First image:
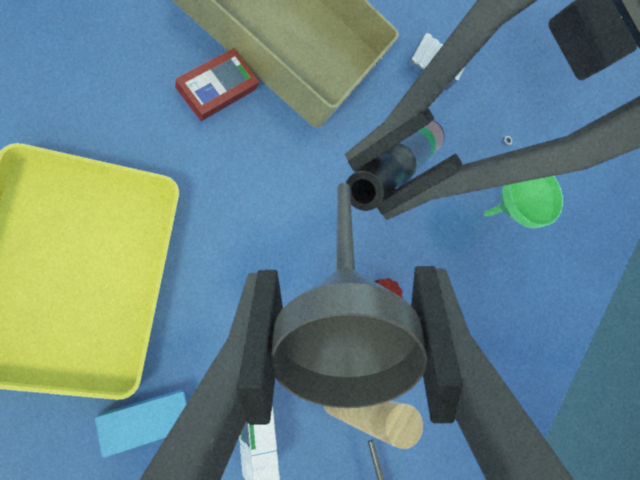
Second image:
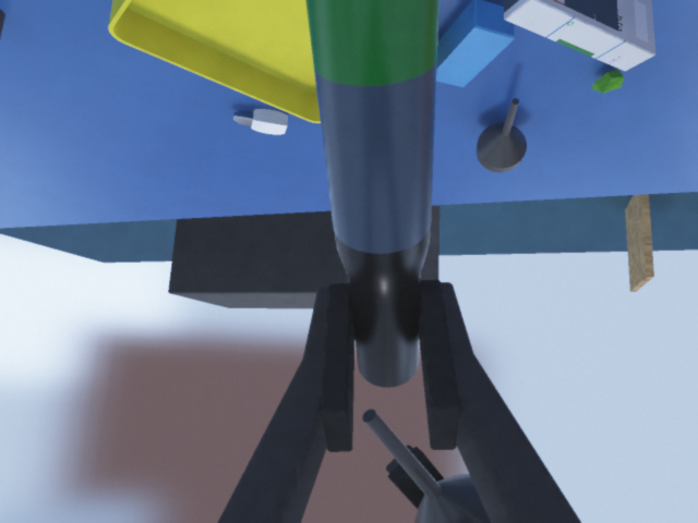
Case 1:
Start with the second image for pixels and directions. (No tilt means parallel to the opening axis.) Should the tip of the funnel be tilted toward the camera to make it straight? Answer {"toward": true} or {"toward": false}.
{"toward": true}

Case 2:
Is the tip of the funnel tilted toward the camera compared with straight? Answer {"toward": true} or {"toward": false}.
{"toward": false}

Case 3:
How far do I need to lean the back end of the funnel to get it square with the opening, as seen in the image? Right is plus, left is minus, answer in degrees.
-26°

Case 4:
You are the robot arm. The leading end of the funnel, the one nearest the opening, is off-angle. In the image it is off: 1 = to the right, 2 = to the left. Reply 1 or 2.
2

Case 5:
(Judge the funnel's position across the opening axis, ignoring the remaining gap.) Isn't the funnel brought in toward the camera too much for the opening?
Yes

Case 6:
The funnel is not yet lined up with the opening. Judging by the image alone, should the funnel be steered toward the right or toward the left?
Toward the right

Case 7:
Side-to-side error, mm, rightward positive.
-6.9 mm
